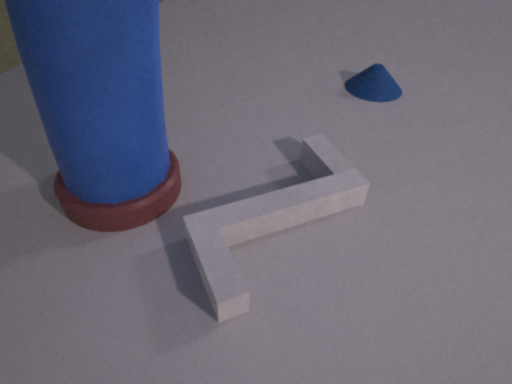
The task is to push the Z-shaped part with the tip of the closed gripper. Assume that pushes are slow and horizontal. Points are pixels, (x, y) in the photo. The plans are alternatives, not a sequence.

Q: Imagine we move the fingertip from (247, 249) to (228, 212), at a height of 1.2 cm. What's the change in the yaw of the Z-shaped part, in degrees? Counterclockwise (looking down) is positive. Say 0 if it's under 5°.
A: -16

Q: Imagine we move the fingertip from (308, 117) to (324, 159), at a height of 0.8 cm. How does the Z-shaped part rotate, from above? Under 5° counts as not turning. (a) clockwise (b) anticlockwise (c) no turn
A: a

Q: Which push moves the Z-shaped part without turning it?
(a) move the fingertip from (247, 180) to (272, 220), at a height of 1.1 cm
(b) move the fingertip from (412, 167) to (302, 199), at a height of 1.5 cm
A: (b)

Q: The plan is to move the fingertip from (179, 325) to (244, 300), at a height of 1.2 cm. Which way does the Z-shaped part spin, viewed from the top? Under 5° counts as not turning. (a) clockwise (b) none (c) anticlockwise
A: c

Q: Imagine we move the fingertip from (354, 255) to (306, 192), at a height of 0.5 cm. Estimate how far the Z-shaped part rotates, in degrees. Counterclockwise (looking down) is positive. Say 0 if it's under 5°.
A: 20

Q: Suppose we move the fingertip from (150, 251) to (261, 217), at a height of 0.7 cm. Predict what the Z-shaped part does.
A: It slides along with almost no turn.
